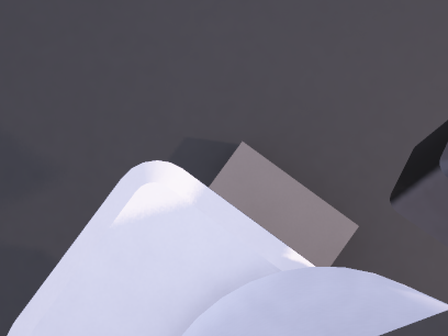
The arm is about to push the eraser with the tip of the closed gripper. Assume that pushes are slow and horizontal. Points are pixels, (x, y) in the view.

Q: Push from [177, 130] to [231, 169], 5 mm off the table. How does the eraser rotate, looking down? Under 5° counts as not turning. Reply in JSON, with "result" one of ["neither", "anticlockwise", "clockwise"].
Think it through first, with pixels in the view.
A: In the view, it goes mostly right.
The center of mass is at [281, 206].
The push's line passes through the center of mass.
Pushing right, through the center of mass, slides it with almost no turn.
Answer: {"result": "neither"}
